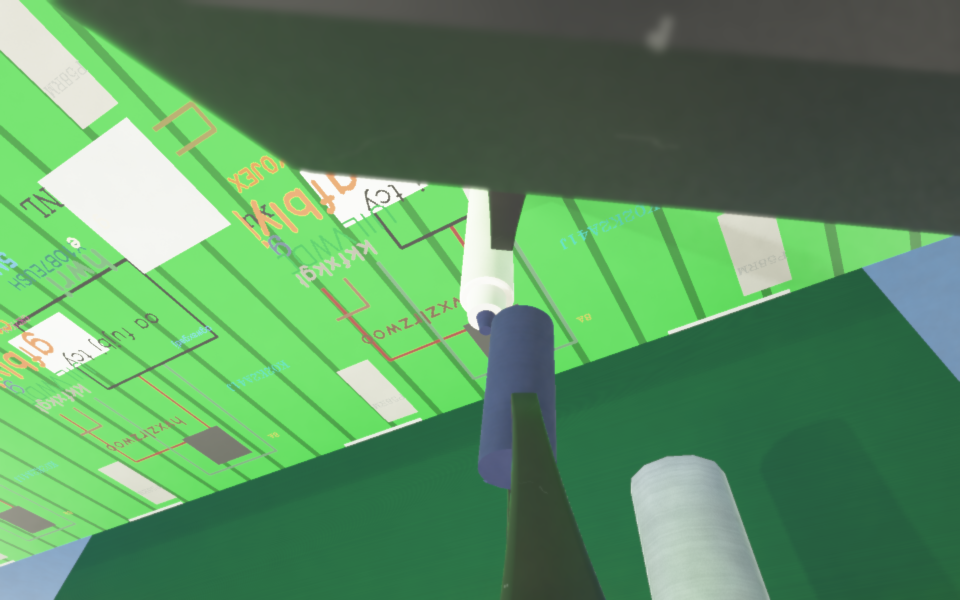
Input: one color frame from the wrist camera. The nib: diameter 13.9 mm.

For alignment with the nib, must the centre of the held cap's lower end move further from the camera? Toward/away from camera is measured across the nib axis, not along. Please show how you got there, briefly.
Leading end at (522, 326), nib at (485, 330)
Gap along the axis ≈ 11.3 mm
Pushed straight on, it lands at (521, 302)
Its miss has a component of 28.3 px nearer to the camera
Scale that way ≈ 2.35 px/mm
Offset = 28.3 / 2.35 = 12.0 mm
Answer: Yes
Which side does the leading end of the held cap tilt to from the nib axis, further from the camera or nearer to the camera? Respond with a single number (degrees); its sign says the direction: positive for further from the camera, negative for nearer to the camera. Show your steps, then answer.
If it were straight, the held cap would be seen about 42° from end-on
It's seen about 46° from end-on
Its back end leans 46 - 42 = 4° further from the camera, so its leading end points nearer to the camera
Answer: -4
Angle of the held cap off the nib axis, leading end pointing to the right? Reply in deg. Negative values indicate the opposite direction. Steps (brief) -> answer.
Leading end at (522, 326)
20 mm back along its center line: (520, 379)
If it were straight, that would be at (524, 376)
The difference has a component of 4.0 px to the left
At about 3.72 px/mm, that's 4.0 / 3.72 = 1.1 mm
Its back end leans asin(1.1 / 20) = 3° that way, so its leading end points to the right
Answer: +3
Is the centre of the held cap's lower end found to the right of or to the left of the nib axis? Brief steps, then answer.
Leading end at (522, 326), nib at (485, 330)
Gap along the axis ≈ 11.3 mm
Pushed straight on, it lands at (521, 302)
Its miss has a component of 35.8 px to the right
Scale that way ≈ 3.12 px/mm
Offset = 35.8 / 3.12 = 11.5 mm
Answer: Right
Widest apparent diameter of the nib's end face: 13 px
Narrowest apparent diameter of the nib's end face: 9 px
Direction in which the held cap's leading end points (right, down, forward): [0.08, -0.68, 0.73]
